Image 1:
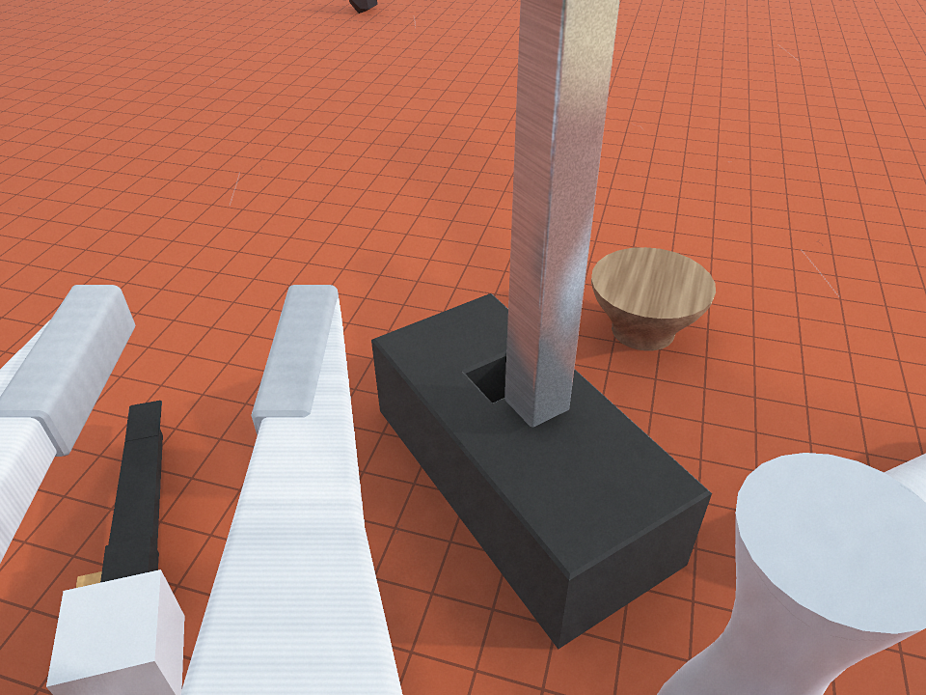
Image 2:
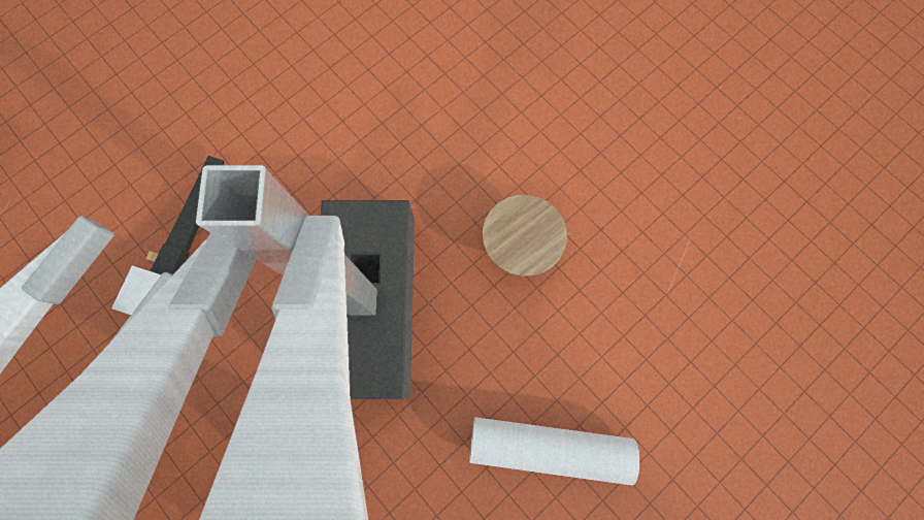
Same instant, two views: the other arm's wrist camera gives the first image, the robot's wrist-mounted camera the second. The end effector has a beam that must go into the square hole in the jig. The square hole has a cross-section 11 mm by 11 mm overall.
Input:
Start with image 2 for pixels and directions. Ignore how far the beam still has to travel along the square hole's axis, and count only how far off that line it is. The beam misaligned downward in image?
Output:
Yes
